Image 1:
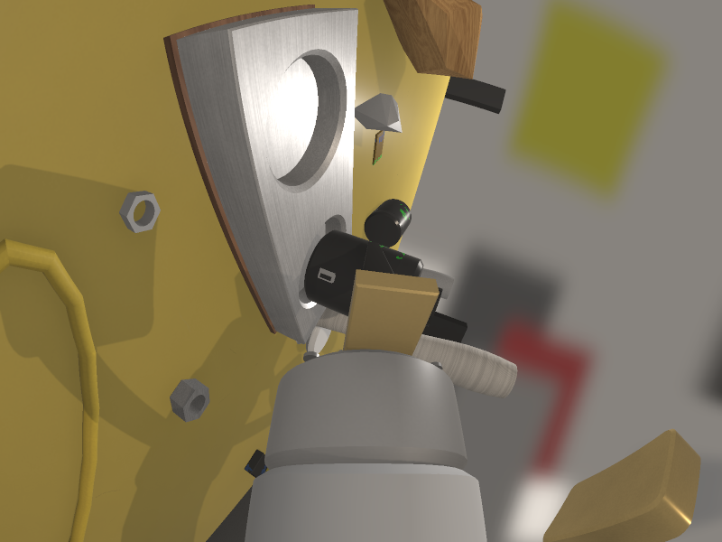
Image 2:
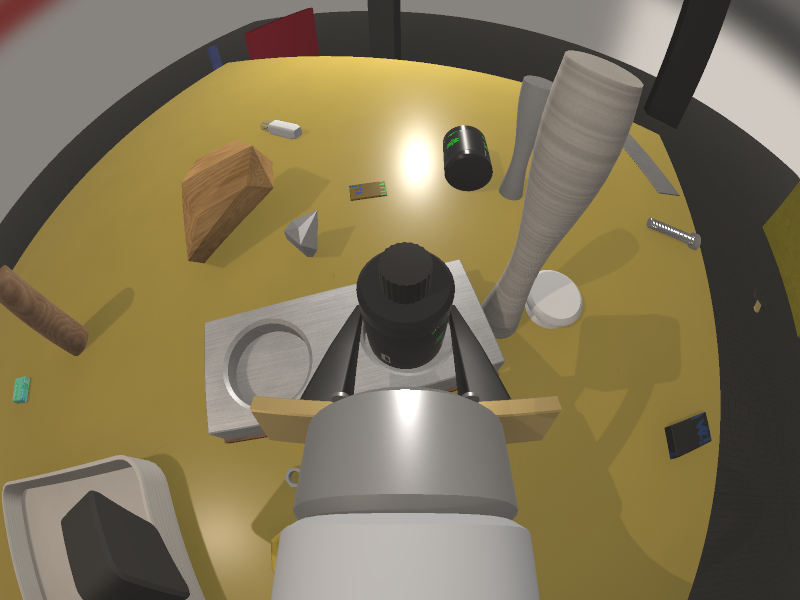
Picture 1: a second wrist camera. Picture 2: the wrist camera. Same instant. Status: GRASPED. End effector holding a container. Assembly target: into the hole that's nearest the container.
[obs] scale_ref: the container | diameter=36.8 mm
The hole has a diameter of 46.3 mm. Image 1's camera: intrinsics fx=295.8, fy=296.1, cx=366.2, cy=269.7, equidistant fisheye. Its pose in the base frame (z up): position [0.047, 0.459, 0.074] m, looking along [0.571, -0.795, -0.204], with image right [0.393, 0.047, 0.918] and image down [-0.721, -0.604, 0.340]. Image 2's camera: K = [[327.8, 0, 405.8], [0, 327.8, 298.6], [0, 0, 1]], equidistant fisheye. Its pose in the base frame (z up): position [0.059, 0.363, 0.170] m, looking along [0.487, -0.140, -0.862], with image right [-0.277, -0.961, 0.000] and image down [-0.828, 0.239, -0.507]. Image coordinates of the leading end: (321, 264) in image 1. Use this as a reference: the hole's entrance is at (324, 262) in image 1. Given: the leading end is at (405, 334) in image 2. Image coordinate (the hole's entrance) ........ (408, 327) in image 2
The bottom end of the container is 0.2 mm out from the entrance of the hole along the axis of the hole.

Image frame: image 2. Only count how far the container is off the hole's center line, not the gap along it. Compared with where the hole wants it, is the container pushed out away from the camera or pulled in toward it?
Pulled in
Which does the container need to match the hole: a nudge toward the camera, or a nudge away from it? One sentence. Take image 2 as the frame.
It needs a nudge away from the camera.
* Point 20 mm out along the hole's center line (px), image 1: (361, 276)
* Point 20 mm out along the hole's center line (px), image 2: (409, 307)
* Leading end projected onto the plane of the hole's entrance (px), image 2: (405, 334)
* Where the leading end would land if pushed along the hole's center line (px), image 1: (321, 264)
